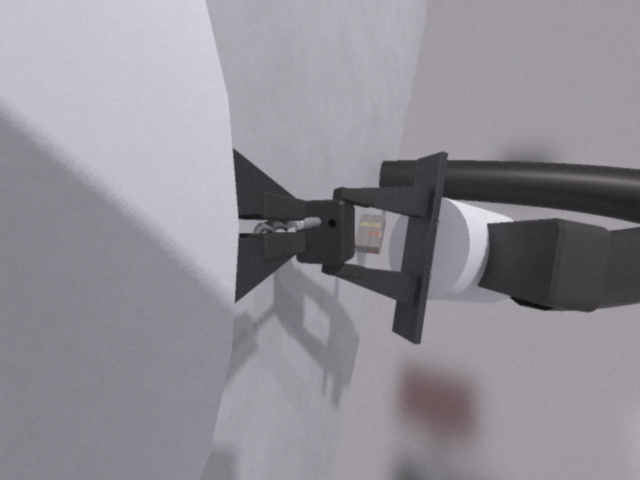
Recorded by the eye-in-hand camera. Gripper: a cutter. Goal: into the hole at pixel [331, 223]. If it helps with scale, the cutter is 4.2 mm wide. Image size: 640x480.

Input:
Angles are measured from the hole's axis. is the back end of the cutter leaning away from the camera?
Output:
no
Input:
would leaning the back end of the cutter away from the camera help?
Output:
yes
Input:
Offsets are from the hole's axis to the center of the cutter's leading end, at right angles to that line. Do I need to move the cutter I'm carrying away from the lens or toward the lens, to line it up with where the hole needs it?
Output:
I need to move it toward the lens.
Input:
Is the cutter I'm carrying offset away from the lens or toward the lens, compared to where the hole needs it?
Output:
It's offset away from the lens.
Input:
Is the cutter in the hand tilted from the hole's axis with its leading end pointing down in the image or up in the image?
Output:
Up
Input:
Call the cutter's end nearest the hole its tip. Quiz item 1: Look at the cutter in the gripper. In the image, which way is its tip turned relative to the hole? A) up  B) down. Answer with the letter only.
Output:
A
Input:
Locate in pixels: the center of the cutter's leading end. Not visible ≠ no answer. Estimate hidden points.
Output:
(316, 221)
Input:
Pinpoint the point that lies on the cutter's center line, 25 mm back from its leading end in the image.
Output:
(298, 224)
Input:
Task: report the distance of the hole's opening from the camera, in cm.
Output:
13.1 cm
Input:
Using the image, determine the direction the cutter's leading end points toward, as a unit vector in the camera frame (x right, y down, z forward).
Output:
[0.26, -0.09, 0.96]
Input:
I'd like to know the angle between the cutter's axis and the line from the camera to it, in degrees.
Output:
16
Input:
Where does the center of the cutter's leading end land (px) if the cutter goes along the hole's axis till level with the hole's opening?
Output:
(324, 221)
